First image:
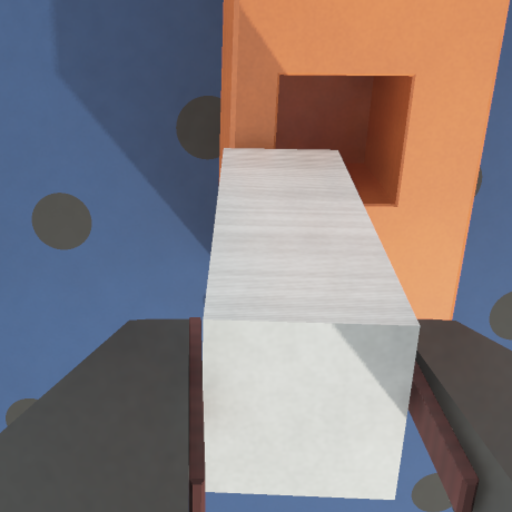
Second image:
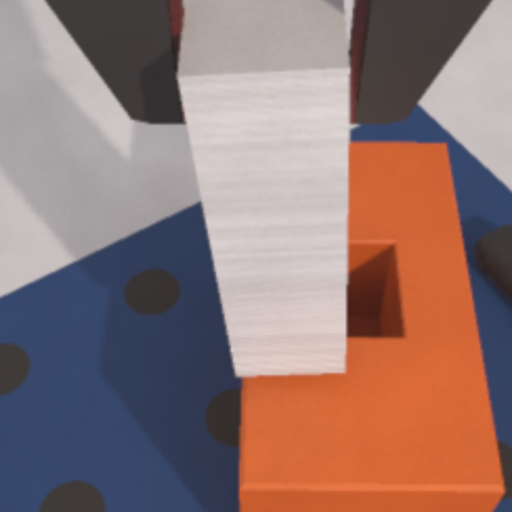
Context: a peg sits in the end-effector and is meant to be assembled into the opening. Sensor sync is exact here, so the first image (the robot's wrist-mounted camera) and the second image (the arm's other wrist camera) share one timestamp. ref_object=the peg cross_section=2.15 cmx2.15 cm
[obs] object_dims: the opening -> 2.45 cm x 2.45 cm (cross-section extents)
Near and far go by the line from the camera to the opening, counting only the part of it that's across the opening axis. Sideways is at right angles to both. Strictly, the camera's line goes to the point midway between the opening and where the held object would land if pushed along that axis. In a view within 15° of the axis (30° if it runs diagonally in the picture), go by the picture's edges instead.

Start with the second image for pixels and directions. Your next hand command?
Swing the peg's back end 4 degrees to the right, pivoting on its tip. Shift the peg 10.2 mm to the right and 12.7 mm further from the camera. Then push it straight in.
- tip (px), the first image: [277, 204]
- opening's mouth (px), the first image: [340, 142]
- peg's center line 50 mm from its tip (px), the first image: [291, 312]
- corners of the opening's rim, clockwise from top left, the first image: [279, 75], [413, 76], [396, 204], [272, 203]
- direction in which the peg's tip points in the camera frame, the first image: [0.07, -0.43, 0.90]
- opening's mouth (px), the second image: [342, 287]
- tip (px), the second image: [289, 327]
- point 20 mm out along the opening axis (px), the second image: [349, 229]
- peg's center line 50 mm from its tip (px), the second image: [275, 155]
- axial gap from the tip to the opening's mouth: 2.2 mm
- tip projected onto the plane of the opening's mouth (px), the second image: [289, 333]
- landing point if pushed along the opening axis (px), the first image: [276, 200]
